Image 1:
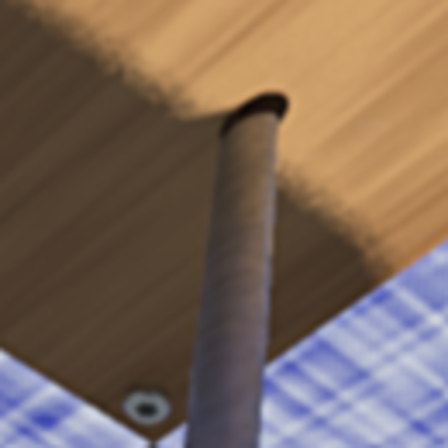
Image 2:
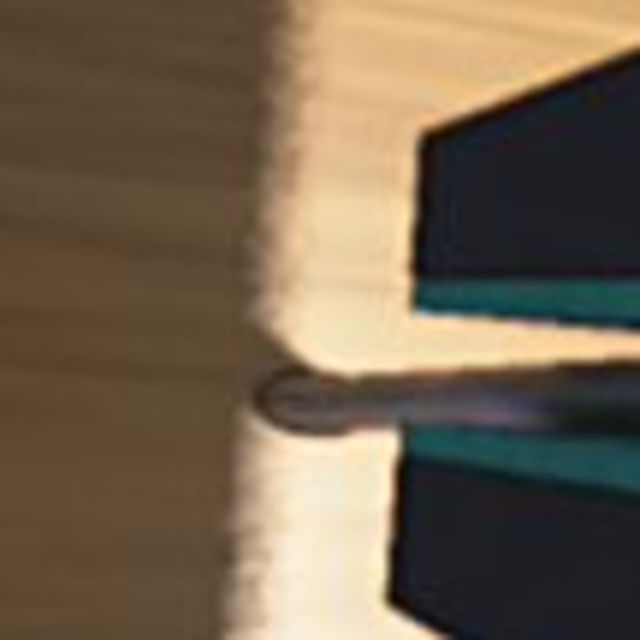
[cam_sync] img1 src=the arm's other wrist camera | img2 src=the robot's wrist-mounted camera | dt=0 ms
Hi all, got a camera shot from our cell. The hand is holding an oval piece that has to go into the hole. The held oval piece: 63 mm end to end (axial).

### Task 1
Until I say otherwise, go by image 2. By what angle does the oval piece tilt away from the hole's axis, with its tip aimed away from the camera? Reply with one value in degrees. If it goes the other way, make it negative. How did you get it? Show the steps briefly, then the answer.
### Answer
If it were straight, the oval piece would be seen about 23° from end-on
It's seen about 19° from end-on
Its back end leans 23 - 19 = 4° towards the camera, so its tip points away from the camera
Final answer: 4
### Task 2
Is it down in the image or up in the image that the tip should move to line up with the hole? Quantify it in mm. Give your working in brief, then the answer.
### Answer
Tip at [317, 403], hole at [317, 404]
Gap along the axis ≈ 1.5 mm
Pushed straight in, it lands at [307, 402]
Its miss has a component of 0.6 px up in the image
Scale that way ≈ 17.37 px/mm
Offset = 0.6 / 17.37 = 0.0 mm
Final answer: 0.0 mm
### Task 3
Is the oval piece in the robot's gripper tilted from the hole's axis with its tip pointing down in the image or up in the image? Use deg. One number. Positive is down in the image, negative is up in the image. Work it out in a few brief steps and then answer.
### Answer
Tip at [317, 403]
30 mm back along its center line: [543, 399]
If it were straight, that would be at [582, 425]
The difference has a component of 22.8 px up in the image
At about 23.54 px/mm, that's 22.8 / 23.54 = 1.0 mm
Its back end leans asin(1.0 / 30) = 2° that way, so its tip points down in the image
Final answer: 2
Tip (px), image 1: [248, 136]
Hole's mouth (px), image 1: [254, 119]
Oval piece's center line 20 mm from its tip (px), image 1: [228, 355]
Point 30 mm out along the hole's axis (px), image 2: [578, 426]
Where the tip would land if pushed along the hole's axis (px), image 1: [248, 123]
